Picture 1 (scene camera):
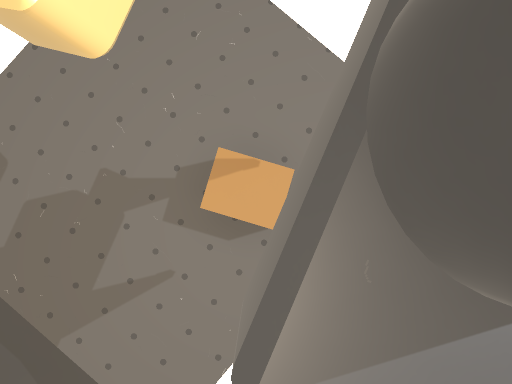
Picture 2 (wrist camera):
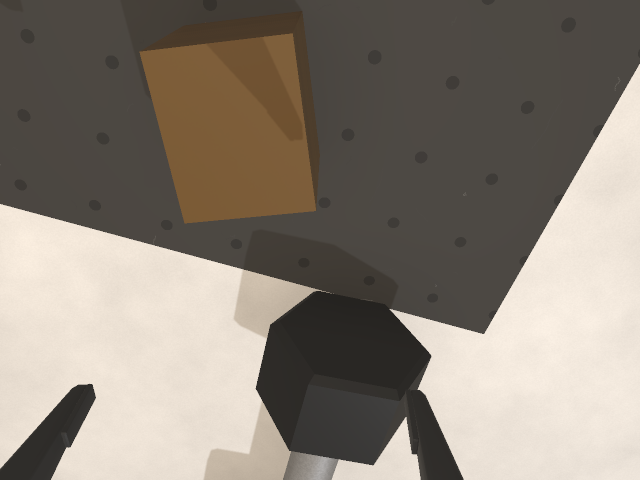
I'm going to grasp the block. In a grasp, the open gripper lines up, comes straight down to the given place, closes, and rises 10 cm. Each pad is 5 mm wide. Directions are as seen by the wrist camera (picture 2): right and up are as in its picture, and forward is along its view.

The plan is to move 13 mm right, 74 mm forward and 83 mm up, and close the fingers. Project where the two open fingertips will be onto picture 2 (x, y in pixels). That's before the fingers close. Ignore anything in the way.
(210, 113) and (409, 114)

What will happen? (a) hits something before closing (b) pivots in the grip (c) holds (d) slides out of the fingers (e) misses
a

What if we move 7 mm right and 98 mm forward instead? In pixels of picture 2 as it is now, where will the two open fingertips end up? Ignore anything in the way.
(207, 326) and (385, 328)

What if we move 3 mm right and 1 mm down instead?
(106, 394) and (416, 399)

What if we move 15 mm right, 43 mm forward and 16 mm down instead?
(196, 402) and (429, 407)

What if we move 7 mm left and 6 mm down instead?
(66, 415) and (375, 420)
